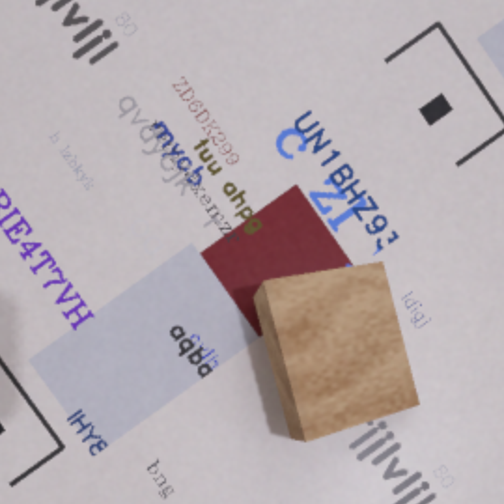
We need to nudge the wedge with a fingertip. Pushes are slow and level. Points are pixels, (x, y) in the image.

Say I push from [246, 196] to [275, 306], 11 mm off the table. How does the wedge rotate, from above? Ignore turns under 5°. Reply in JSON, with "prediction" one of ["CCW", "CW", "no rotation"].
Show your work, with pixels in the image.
In the image, it goes mostly down.
The center of mass is at [324, 353].
The push's line passes left of the center of mass.
Pushing down, left of the center of mass, turns it counterclockwise.
Answer: {"prediction": "CCW"}
